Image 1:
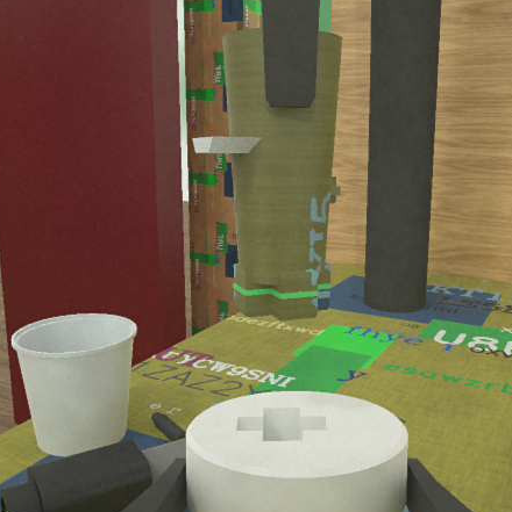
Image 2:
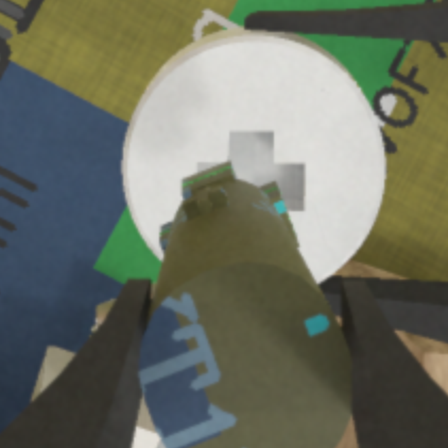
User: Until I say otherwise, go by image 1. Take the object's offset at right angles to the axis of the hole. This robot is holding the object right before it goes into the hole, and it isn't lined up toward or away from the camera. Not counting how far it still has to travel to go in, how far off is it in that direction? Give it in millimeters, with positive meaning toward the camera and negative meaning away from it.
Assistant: -4.0 mm

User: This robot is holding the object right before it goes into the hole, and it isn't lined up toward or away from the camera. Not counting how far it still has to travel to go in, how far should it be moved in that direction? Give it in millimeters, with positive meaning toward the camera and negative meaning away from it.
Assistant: +4.0 mm

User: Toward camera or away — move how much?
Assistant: 4.0 mm toward the camera.

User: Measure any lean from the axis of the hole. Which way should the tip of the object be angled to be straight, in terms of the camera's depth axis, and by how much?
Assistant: Toward the camera, 3.3°
